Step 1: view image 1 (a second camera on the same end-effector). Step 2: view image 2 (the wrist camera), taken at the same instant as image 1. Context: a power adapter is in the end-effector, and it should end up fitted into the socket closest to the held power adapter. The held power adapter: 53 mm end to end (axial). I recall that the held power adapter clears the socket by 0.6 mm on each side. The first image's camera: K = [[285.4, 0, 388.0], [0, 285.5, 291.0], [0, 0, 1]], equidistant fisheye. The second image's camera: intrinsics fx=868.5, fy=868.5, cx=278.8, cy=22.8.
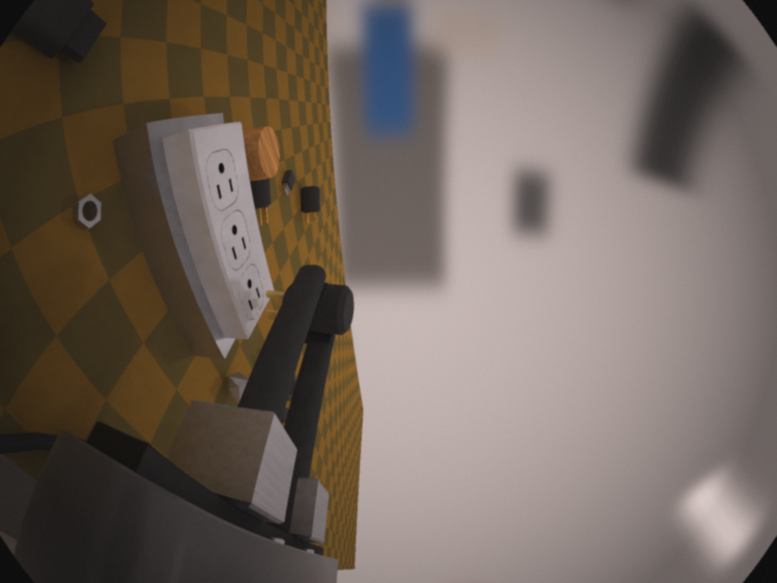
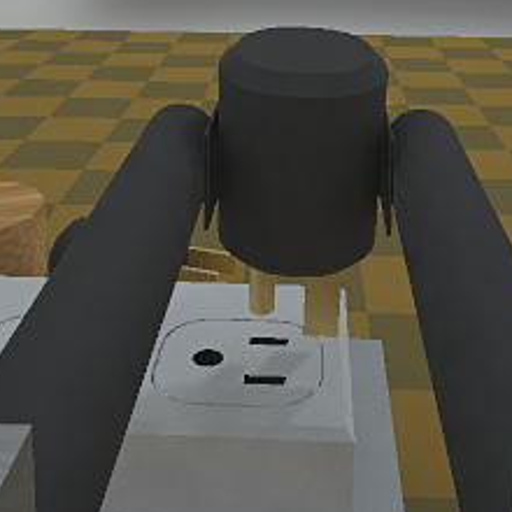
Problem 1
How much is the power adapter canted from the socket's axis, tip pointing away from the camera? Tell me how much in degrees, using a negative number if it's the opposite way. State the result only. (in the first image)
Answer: 6.2
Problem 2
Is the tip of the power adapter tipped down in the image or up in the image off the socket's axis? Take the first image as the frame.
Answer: Up
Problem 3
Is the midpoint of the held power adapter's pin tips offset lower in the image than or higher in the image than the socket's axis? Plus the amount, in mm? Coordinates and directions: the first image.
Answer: 6 mm lower
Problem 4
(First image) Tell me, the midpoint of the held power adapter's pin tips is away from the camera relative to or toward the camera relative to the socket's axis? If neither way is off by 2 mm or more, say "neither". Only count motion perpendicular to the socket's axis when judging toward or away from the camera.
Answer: Away
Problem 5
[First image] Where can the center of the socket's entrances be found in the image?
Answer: [252, 291]
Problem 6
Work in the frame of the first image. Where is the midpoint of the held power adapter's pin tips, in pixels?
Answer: [269, 301]
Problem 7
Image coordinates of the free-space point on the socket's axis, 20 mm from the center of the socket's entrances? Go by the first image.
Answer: [281, 291]
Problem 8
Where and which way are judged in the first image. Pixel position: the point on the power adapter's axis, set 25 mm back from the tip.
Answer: [304, 305]
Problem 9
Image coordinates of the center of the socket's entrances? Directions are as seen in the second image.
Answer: [239, 359]
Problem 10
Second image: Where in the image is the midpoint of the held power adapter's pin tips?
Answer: [292, 311]
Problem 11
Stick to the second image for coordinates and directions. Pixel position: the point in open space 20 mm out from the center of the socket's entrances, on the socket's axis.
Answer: [239, 258]
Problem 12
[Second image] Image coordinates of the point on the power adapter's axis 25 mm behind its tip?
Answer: [298, 194]
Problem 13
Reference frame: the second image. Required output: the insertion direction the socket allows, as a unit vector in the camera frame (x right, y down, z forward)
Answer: [-0.01, 0.98, 0.18]
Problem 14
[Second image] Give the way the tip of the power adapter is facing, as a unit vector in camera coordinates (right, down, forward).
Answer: [-0.03, 0.94, 0.33]
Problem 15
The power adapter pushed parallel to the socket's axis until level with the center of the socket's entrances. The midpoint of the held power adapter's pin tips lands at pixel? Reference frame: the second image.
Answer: [292, 350]
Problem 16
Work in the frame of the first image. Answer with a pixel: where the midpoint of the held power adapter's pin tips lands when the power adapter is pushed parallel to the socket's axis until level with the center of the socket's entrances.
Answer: [258, 301]
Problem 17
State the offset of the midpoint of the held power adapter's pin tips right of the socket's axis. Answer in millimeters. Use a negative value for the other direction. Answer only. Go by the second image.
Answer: 10
